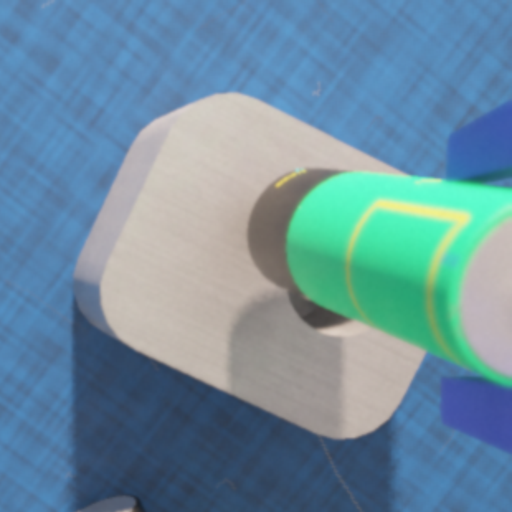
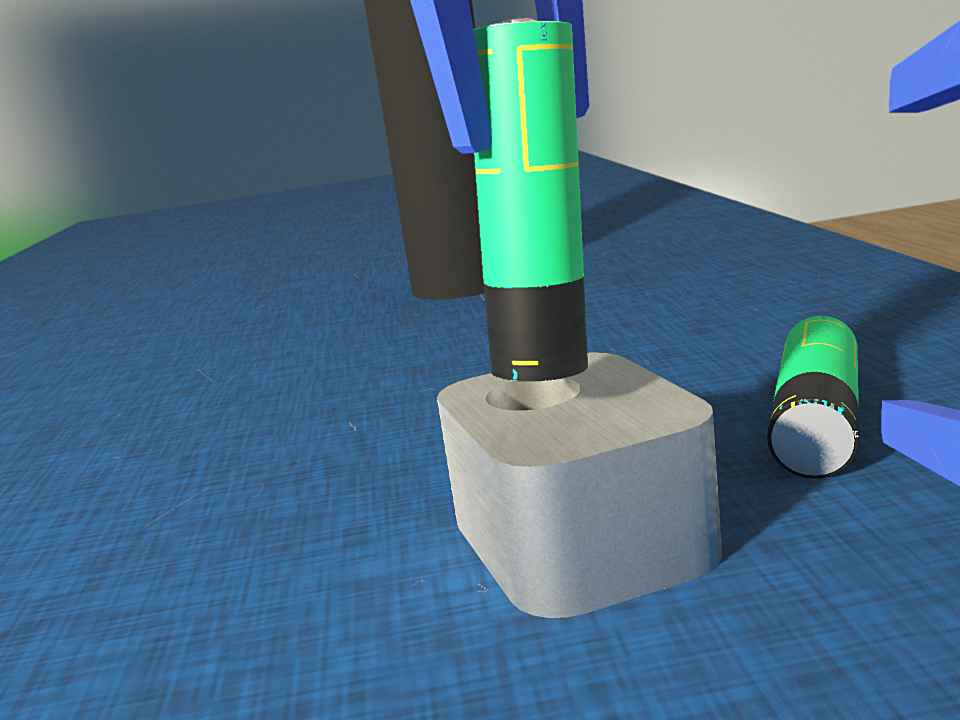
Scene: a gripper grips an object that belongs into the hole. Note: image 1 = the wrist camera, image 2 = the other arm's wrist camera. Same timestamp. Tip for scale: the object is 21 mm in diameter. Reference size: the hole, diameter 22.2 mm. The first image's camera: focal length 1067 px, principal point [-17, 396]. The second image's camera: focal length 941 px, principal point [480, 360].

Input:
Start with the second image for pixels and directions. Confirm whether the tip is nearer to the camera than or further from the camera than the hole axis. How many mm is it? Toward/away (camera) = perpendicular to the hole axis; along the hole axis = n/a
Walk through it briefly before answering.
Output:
The second image: tip at [539, 369], hole at [532, 392]
The first image: tip at [306, 230], hole at [345, 275]
Let g be the gap along the axis, d the offset away from the second image's camera, and s the offset to the right in the second image
s ≈ 2.0 mm
In the second image it looks 4.7 mm out along the axis: 0.94 g + 0.34 d = 4.7
In the first image it looks -6.8 mm across the axis (down is positive): 0.62 d + 0.79 s = -6.8
Solving: g = 9.9 mm, d = -13.5 mm
=> 13.5 mm nearer
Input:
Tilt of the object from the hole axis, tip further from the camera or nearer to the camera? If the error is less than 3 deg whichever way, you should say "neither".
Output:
nearer
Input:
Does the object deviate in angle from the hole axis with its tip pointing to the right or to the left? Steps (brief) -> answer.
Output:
Tip at [539, 369]
50 mm back along its center line: [524, 131]
If it were straight, that would be at [509, 133]
The difference has a component of 15.3 px to the right
At about 4.99 px/mm, that's 15.3 / 4.99 = 3.1 mm
Its rear end leans asin(3.1 / 50) = 4° that way, so its tip points to the left
=> left
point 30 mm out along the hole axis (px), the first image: [423, 283]
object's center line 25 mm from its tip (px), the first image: [368, 246]
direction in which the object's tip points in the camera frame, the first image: [-0.07, -0.25, 0.97]
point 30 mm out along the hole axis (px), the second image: [516, 266]
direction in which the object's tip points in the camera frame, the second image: [0.07, 0.97, 0.23]
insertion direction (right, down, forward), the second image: [0.14, 0.94, 0.30]
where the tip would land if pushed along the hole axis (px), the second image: [544, 412]
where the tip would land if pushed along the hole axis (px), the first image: [286, 230]
